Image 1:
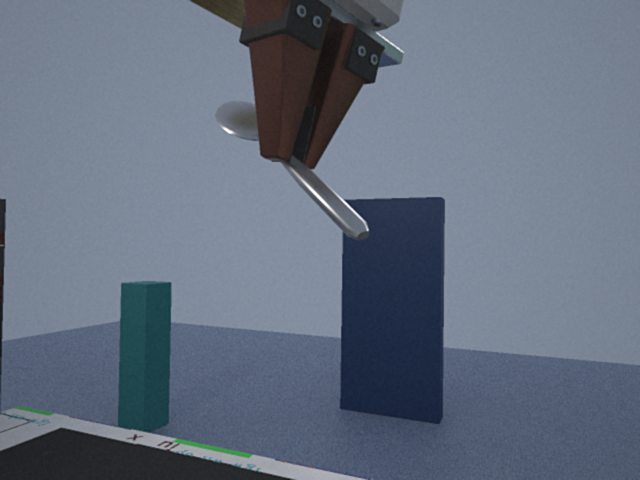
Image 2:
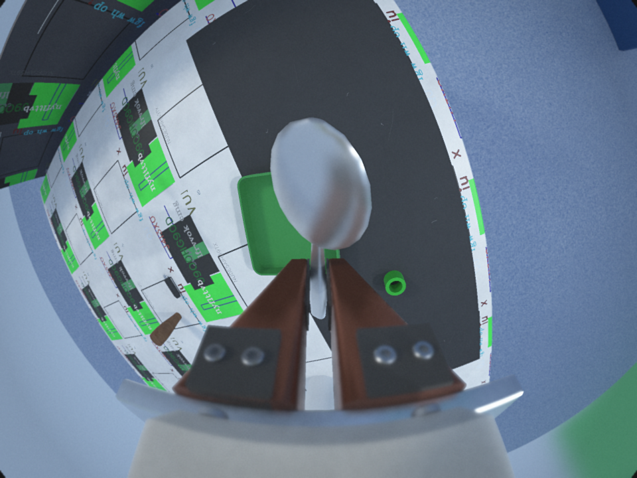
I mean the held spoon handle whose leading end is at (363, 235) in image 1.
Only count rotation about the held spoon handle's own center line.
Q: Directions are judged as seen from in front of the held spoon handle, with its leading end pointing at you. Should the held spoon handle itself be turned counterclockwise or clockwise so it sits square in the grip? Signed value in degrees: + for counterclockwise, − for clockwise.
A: -30.9
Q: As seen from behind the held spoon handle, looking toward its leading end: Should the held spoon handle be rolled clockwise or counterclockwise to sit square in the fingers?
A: counterclockwise
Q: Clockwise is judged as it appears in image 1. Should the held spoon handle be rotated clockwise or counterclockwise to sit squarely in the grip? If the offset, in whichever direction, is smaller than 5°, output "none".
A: clockwise
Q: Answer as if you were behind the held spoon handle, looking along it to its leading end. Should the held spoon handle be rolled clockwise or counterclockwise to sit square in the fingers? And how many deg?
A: counterclockwise, 30.9°
